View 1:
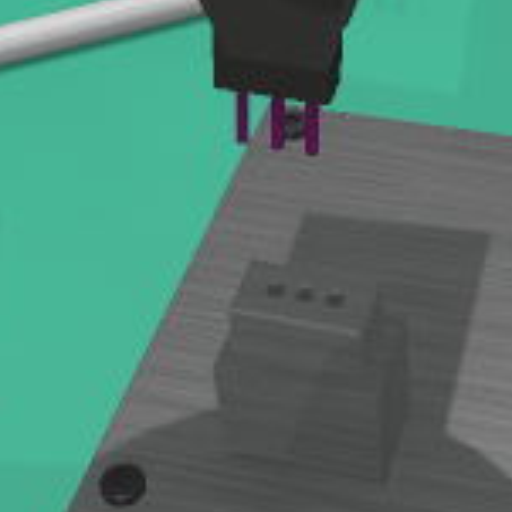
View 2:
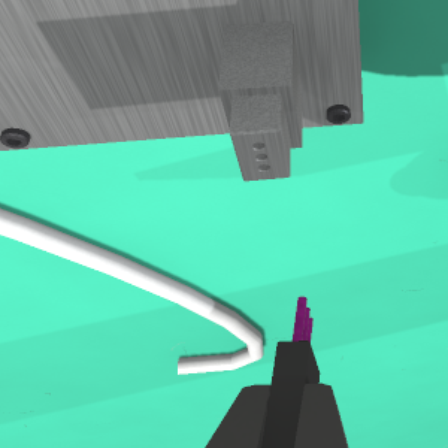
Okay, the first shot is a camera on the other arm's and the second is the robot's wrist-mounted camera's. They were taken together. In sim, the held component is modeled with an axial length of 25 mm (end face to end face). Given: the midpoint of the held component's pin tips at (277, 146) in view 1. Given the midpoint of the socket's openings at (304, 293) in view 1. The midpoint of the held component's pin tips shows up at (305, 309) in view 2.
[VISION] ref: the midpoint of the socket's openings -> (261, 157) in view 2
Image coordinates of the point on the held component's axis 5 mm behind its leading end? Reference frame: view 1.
(277, 103)
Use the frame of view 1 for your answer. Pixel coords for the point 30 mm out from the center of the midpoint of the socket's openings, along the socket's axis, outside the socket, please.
(283, 86)
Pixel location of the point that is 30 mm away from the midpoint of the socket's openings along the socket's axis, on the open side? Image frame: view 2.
(255, 327)
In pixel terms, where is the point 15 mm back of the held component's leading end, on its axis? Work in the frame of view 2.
(292, 415)
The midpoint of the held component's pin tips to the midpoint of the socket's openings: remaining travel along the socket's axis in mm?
28.8 mm
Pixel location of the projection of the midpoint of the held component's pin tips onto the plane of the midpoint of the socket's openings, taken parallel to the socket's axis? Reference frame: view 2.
(304, 148)
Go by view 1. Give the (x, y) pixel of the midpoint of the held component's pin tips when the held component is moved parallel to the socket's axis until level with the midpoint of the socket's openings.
(299, 345)
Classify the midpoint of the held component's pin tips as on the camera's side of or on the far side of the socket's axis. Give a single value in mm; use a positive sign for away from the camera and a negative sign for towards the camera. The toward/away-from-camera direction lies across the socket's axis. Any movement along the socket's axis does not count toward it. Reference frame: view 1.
-7.7
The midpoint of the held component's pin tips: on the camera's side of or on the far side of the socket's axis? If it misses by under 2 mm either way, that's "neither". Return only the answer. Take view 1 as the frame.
camera's side
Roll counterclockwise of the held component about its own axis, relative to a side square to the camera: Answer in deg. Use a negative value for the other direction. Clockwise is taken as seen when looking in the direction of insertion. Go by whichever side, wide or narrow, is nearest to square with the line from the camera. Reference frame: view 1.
-15.1
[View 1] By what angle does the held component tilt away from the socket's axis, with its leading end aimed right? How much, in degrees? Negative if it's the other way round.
-5.3
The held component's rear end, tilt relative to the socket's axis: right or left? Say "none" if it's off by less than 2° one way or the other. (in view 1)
right
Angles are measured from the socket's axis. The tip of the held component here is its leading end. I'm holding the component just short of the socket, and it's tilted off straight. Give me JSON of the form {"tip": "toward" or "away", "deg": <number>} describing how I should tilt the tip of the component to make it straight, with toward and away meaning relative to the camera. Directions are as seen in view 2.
{"tip": "toward", "deg": 2.1}
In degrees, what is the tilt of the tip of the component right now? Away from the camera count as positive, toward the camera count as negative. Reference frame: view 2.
+2.1°
